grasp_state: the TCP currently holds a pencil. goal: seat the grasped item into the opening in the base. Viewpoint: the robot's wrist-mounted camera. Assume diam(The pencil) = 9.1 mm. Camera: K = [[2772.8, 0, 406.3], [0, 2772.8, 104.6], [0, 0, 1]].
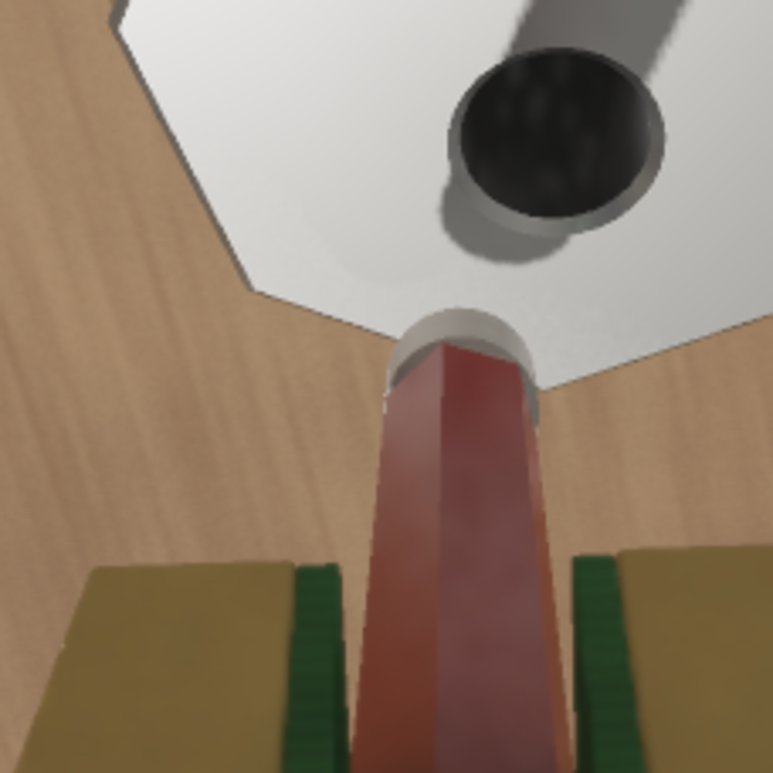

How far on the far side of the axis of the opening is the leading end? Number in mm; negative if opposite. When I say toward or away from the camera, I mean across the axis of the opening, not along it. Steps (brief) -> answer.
Leading end at x=460, y=376, opening at x=556, y=143
Gap along the axis ≈ 15.4 mm
Pushed straight in, it lands at x=454, y=242
Its miss has a component of 91.0 px further from the camera
Scale that way ≈ 13.04 px/mm
Offset = 91.0 / 13.04 = 7.0 mm
Final answer: 7.0

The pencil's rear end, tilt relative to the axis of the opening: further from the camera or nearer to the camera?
nearer

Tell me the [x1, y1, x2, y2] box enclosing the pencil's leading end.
[403, 320, 518, 432]

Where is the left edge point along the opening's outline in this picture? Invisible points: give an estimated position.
x=460, y=151

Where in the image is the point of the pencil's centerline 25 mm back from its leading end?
x=462, y=493

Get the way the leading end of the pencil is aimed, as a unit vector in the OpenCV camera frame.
[0.02, -0.15, 0.99]
